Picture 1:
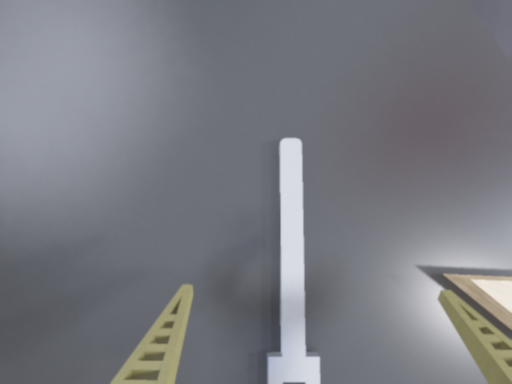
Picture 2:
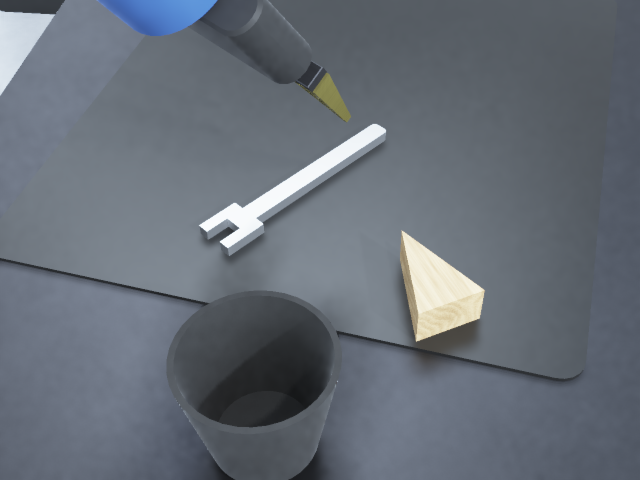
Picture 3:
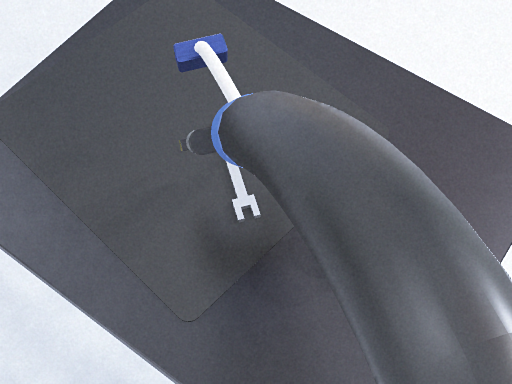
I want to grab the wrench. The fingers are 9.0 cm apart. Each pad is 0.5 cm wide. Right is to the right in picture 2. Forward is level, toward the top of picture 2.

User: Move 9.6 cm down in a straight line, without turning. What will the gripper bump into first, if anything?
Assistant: The table
